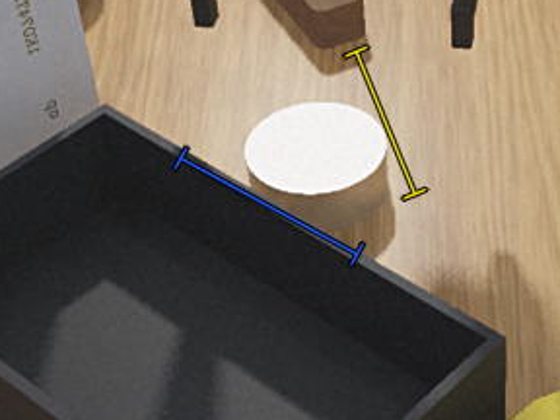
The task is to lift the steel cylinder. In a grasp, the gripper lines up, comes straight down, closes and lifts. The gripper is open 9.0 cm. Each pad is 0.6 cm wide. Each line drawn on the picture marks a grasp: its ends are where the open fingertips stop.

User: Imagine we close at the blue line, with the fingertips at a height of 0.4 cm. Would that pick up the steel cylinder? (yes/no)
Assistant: no
